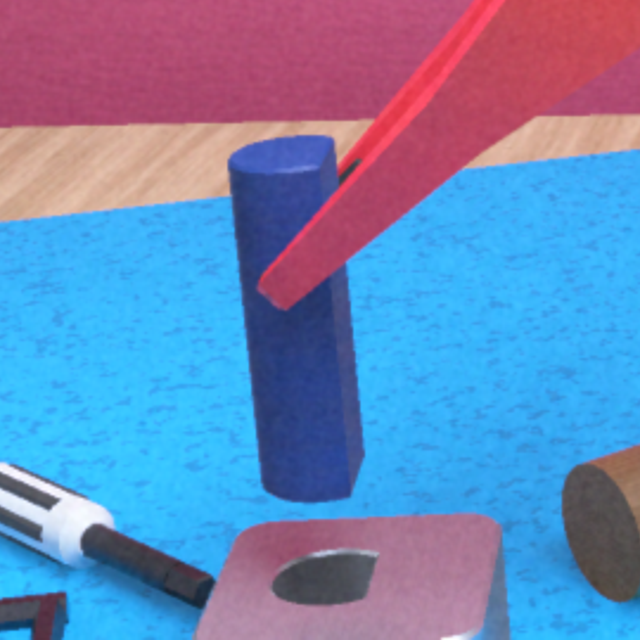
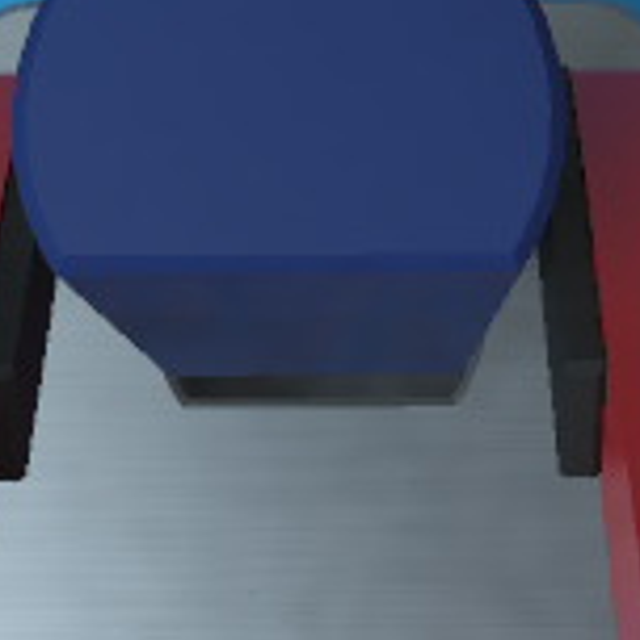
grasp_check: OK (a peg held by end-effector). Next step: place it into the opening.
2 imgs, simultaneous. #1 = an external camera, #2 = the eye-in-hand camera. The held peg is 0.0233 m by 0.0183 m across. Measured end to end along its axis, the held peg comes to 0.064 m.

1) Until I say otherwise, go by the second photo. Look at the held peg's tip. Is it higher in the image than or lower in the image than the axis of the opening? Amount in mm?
Higher, 0.1 mm
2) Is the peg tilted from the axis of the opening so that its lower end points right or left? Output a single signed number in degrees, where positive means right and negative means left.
0
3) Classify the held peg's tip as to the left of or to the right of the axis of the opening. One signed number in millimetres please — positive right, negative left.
0.1
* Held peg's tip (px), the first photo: [323, 479]
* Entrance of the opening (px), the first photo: [333, 576]
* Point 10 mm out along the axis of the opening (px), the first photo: [328, 527]
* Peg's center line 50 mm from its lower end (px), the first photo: [298, 225]
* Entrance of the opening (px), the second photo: [319, 301]
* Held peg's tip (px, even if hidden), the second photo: [314, 271]
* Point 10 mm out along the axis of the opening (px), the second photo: [316, 288]
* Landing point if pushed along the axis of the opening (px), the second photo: [320, 300]
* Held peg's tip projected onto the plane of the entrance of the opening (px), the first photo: [333, 576]
